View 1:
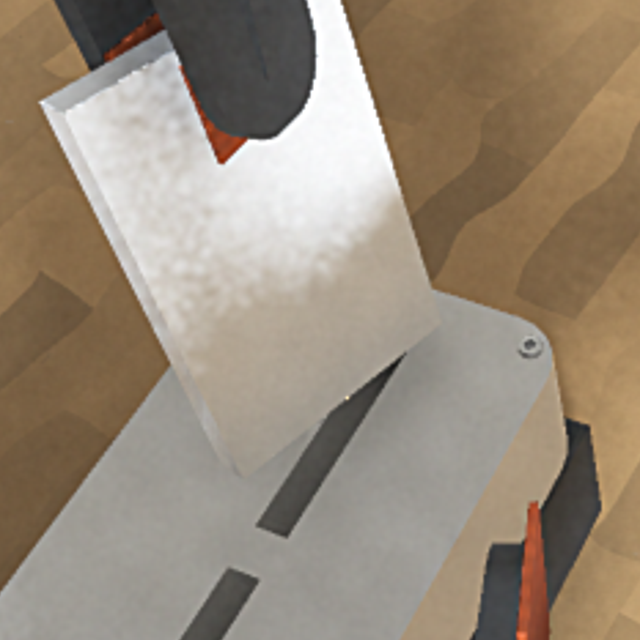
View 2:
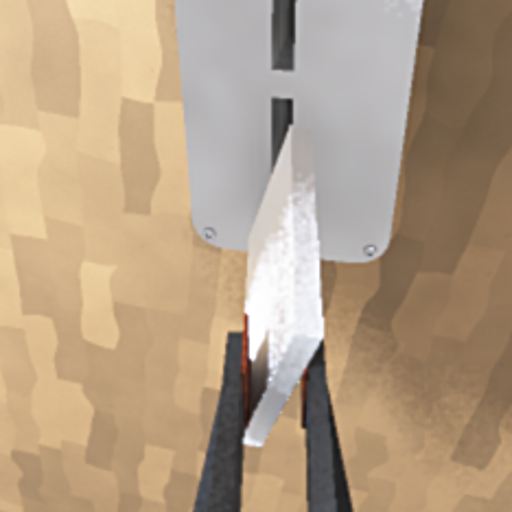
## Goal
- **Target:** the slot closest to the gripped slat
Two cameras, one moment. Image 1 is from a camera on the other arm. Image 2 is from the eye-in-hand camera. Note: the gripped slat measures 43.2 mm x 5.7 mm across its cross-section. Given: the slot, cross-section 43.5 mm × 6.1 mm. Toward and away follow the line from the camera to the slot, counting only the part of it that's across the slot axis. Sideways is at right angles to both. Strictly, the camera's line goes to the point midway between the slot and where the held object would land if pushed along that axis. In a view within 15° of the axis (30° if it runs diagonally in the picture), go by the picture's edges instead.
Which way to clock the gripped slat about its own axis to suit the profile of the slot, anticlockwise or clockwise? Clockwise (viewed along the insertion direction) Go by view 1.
anticlockwise

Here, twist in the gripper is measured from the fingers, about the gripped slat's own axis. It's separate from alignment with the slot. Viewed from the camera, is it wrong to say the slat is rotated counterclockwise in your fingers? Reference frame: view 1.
Yes

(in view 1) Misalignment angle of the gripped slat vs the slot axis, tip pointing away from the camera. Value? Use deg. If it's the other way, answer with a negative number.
-12

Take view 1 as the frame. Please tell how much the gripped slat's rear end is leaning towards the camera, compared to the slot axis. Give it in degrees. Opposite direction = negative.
-12

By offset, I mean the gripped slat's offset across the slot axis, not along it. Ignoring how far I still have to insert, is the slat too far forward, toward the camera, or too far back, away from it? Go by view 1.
It's too far back.

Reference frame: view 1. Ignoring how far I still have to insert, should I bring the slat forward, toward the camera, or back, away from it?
I should bring it forward.

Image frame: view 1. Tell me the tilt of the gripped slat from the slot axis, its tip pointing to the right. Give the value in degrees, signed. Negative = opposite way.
0
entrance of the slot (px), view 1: (339, 426)
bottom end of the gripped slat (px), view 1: (336, 392)
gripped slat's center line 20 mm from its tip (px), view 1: (300, 302)
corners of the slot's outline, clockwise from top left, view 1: (387, 324), (417, 334), (287, 538), (254, 526)
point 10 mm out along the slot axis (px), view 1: (326, 393)
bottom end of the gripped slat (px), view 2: (277, 187)
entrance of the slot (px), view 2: (281, 168)
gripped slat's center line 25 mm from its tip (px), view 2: (277, 248)
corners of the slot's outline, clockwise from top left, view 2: (271, 97), (293, 99), (289, 230), (270, 228)
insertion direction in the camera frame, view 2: [0.16, -0.58, 0.80]
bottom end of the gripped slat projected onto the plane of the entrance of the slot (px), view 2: (281, 175)
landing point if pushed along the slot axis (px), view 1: (345, 415)

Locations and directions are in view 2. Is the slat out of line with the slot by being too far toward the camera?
No

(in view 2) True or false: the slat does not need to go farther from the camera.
True
